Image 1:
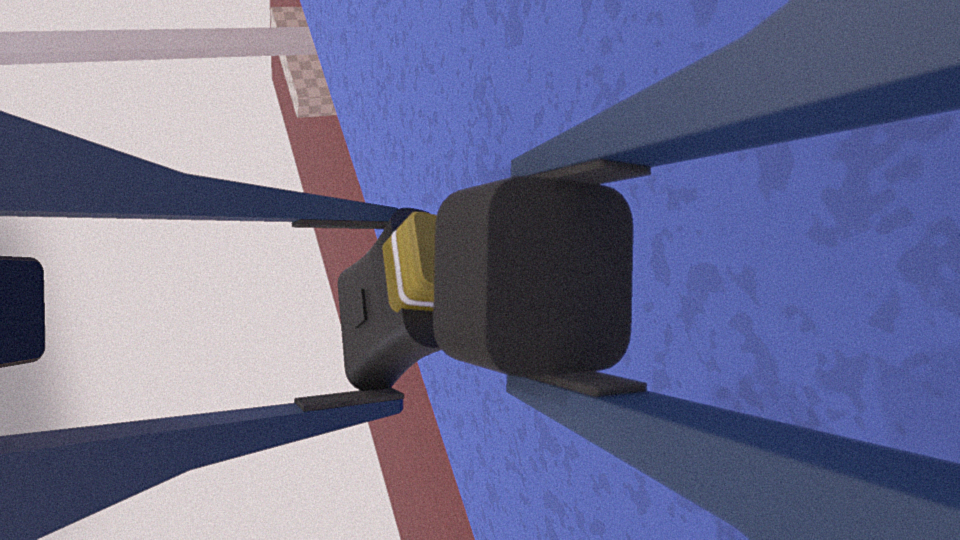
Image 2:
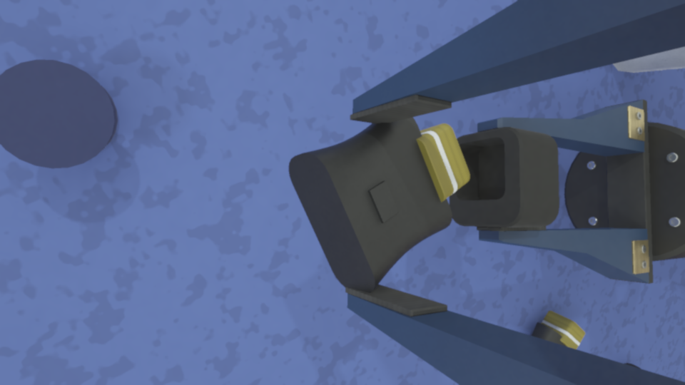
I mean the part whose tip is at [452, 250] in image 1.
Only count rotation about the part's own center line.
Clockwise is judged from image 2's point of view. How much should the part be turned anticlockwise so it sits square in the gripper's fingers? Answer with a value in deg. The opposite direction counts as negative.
-8

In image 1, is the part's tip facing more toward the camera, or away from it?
Toward
